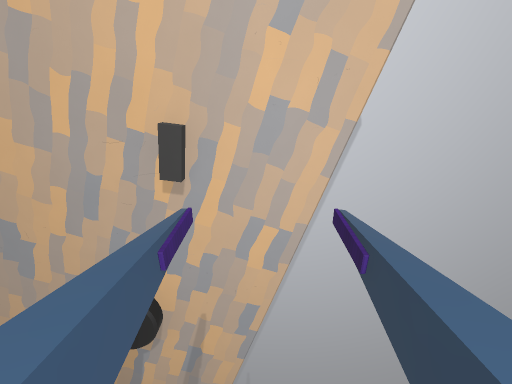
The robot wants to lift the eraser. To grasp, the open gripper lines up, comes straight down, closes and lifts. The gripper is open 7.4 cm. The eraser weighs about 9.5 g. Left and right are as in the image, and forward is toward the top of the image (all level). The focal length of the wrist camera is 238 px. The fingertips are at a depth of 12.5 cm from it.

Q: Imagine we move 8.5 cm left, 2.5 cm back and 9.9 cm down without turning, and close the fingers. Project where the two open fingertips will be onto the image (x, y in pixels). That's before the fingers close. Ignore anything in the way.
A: (136, 189) and (212, 190)

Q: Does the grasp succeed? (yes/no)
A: no

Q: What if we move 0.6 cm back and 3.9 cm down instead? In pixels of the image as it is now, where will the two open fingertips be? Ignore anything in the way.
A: (209, 196) and (316, 197)

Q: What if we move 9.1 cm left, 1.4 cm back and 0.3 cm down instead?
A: (39, 232) and (166, 233)

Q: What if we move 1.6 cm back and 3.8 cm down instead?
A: (209, 210) and (315, 211)
